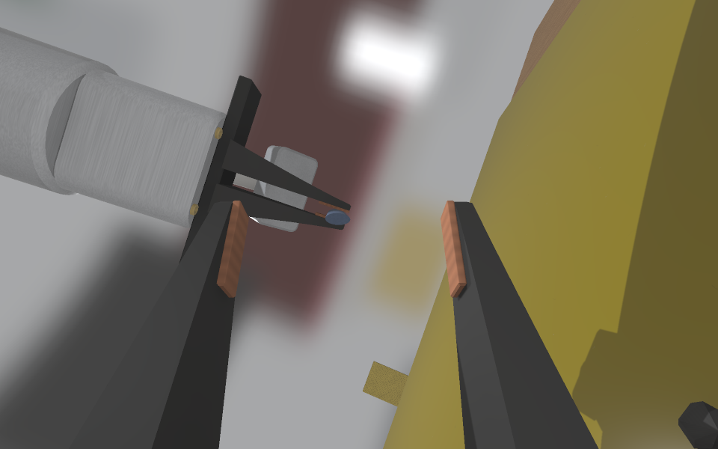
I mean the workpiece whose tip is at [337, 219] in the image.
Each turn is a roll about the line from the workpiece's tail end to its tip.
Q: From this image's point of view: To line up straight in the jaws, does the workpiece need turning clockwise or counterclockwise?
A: Clockwise
